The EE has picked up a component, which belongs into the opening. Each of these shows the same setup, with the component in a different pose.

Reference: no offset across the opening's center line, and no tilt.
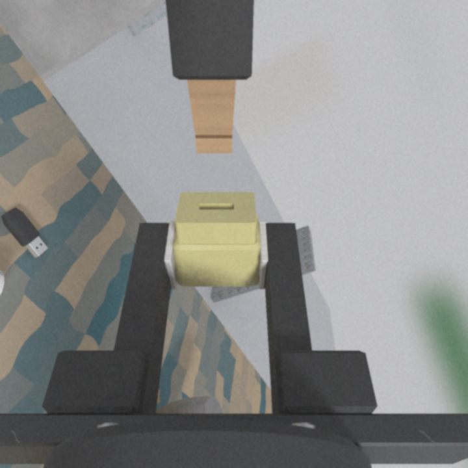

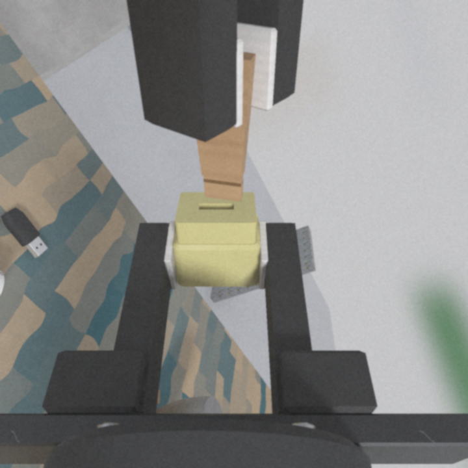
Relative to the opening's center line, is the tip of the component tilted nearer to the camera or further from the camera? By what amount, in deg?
0 degrees
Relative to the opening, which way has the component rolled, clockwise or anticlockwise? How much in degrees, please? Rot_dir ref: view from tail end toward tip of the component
clockwise, 14 degrees

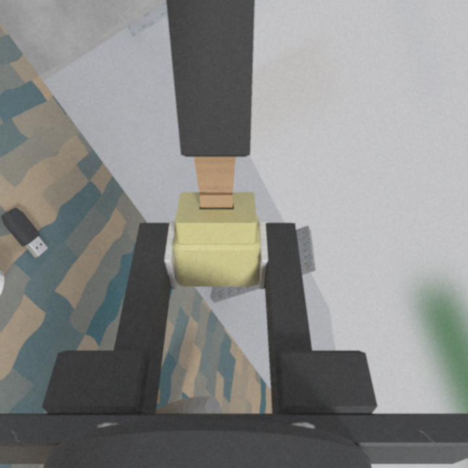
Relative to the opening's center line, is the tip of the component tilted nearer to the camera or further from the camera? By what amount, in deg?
0 degrees
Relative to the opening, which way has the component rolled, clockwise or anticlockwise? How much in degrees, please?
0 degrees

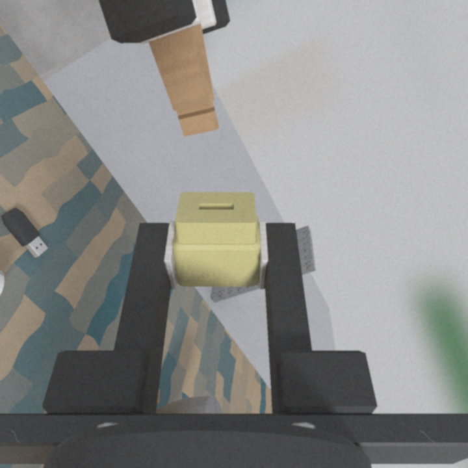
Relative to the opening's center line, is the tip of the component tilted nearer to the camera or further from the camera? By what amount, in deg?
nearer, 18 degrees
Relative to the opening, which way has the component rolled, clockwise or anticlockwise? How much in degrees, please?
clockwise, 23 degrees

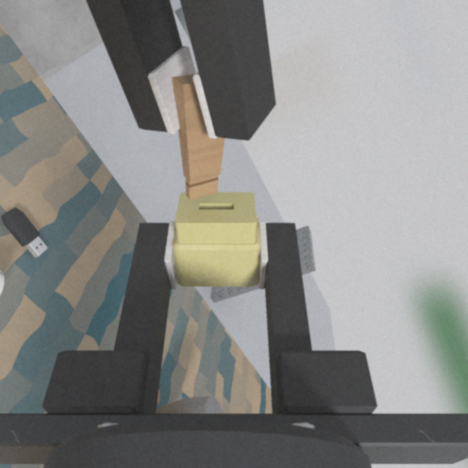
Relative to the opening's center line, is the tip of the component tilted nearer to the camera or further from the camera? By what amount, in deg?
further, 1 degree
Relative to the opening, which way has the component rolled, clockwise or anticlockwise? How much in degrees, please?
anticlockwise, 32 degrees

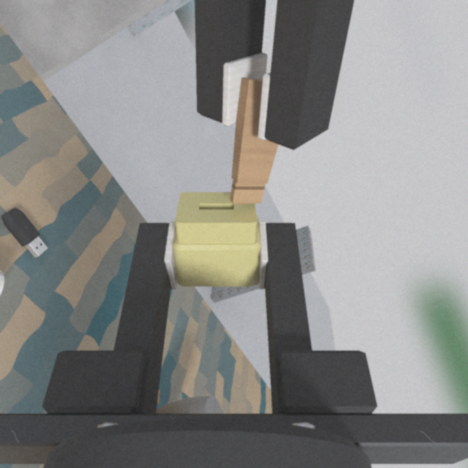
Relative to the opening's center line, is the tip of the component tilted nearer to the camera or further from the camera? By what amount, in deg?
nearer, 12 degrees
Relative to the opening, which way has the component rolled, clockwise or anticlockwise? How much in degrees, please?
anticlockwise, 22 degrees
